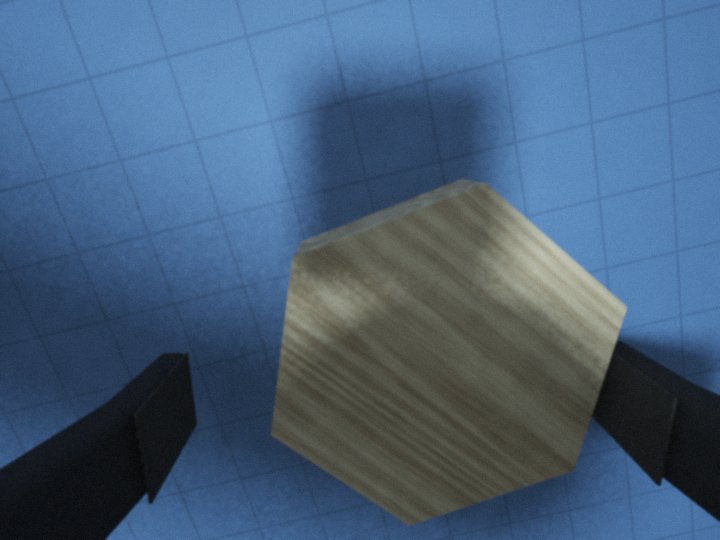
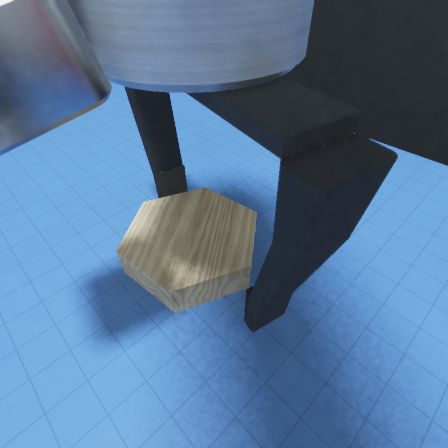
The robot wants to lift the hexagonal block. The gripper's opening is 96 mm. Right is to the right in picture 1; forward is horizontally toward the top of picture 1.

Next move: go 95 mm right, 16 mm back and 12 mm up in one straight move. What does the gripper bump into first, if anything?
The hexagonal block
